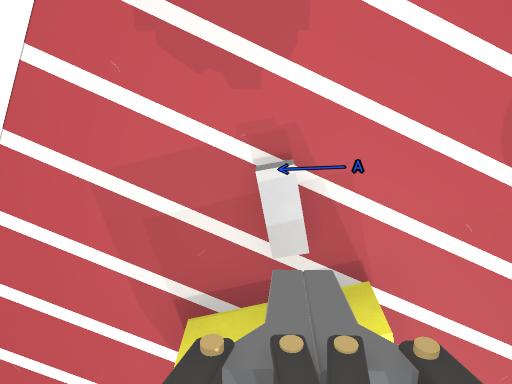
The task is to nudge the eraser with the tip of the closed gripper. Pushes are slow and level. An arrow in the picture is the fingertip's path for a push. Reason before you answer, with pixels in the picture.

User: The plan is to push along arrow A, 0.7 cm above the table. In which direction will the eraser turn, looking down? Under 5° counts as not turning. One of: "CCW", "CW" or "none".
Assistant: Center of mass: (282, 209)
Path: (344, 166) to (279, 169)
Looking along the push, its line passes 2.6 cm right of the center of mass.
Pushing on the right turns it counterclockwise.
Answer: CCW
